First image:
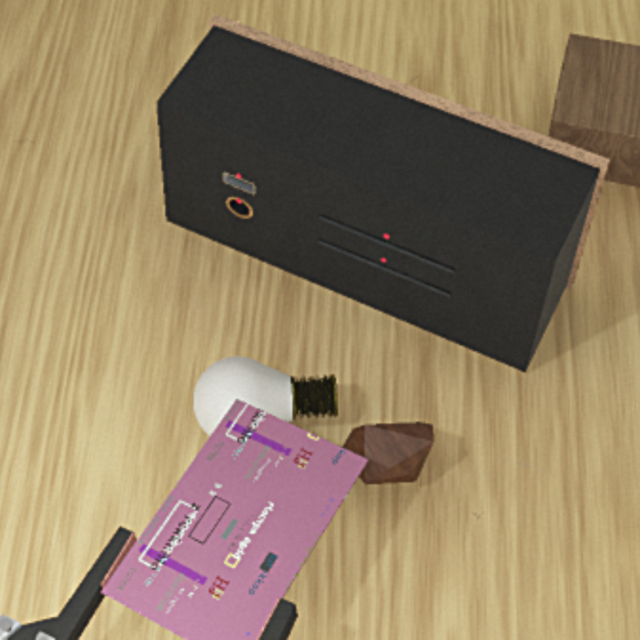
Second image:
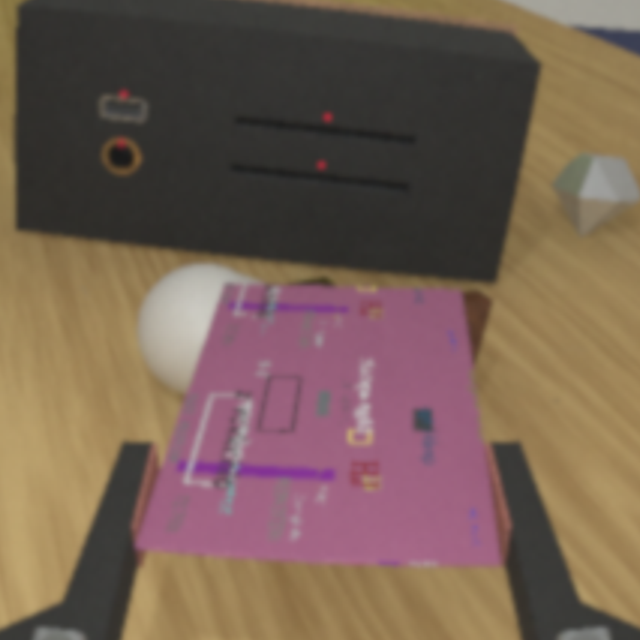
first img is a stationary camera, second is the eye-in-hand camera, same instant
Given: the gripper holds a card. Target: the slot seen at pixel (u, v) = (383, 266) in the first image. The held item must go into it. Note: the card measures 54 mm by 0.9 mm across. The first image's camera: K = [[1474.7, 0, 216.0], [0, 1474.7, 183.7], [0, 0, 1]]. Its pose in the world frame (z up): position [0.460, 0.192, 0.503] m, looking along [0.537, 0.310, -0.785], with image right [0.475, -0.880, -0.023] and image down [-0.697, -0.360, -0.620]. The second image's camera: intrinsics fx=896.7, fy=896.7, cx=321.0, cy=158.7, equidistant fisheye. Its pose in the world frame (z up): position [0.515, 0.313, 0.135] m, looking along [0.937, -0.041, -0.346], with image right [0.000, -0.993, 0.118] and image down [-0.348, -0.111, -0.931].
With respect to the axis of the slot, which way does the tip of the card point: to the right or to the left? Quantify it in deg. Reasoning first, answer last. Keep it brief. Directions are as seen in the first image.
Tip at [301, 428]
50 mm back along its center line: [226, 541]
If it were straight, that would be at [235, 545]
The difference has a component of 9.4 px to the left
At about 3.0 px/mm, that's 9.4 / 3.0 = 3.1 mm
Its rear end leans asin(3.1 / 50) = 4° that way, so its tip points to the right
So: right, 4°
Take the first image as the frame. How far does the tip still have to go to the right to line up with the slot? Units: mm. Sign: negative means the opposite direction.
-3.1
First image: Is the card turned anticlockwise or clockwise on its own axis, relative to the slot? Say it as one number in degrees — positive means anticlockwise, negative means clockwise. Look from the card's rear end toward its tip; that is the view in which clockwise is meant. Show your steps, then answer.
Across its tip, its midline runs from [239, 400] to [364, 458]
Matched to the slot, that would run from [239, 395] to [364, 462]
So it's rolled about 7° anticlockwise
So: 7
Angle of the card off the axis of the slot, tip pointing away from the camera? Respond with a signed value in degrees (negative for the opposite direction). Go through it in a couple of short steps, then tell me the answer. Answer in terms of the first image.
If it were straight, the card would be seen about 64° from end-on
It's seen about 65° from end-on
Its rear end leans 65 - 64 = 1° further from the camera, so its tip points nearer to the camera
So: -1
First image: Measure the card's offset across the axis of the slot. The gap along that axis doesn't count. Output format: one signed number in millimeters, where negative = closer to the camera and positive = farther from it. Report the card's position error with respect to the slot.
-6.9
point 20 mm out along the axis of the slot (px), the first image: [361, 305]
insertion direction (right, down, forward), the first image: [0.47, -0.70, 0.54]
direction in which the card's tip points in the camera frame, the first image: [0.53, -0.67, 0.51]
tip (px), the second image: [342, 288]
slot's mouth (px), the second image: [319, 178]
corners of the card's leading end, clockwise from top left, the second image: [230, 282], [454, 288], [454, 292], [230, 286]
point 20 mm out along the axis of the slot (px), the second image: [319, 203]
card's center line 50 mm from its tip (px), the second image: [329, 419]
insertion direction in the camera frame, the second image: [0.00, -0.35, 0.94]
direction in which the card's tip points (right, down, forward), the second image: [0.06, -0.34, 0.94]
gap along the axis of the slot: 81.3 mm
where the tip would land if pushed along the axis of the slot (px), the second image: [336, 162]
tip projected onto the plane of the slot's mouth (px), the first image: [395, 262]
